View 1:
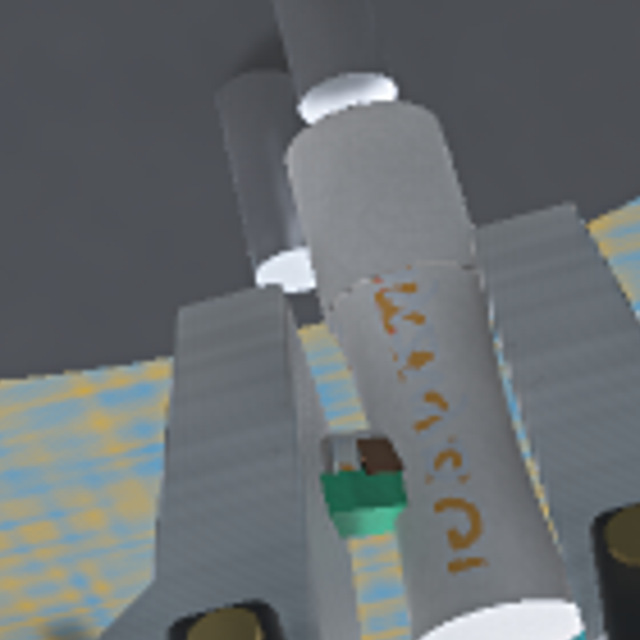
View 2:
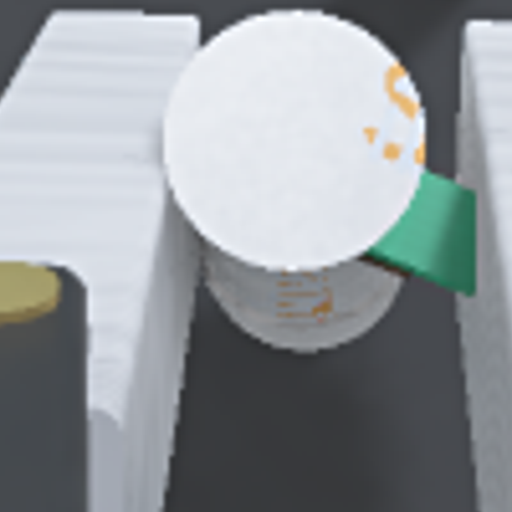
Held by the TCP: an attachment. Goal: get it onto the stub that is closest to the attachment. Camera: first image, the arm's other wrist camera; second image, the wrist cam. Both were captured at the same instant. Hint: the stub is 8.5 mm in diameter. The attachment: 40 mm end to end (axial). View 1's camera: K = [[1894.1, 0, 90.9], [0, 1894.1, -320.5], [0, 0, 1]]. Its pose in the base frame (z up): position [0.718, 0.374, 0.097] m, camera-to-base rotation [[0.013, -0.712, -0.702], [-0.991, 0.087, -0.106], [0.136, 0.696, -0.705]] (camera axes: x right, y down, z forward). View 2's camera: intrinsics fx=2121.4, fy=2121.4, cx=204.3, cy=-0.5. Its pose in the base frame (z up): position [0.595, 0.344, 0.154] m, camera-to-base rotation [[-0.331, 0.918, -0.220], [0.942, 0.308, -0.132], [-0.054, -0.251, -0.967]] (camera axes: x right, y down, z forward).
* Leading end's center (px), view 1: (362, 143)
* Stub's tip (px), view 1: (347, 100)
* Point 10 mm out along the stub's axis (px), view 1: (375, 202)
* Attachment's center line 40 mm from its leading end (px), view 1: (499, 633)
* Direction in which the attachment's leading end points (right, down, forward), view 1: [-0.14, -0.69, 0.71]
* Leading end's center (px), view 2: (304, 247)
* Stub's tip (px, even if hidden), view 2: (309, 249)
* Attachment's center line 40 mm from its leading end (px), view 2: (293, 139)
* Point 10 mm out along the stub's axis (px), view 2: (308, 227)
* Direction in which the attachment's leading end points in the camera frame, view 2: [0.06, 0.24, 0.97]
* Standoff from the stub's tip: 4.7 mm
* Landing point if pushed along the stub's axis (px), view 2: (305, 257)
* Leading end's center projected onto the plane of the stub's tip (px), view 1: (349, 97)
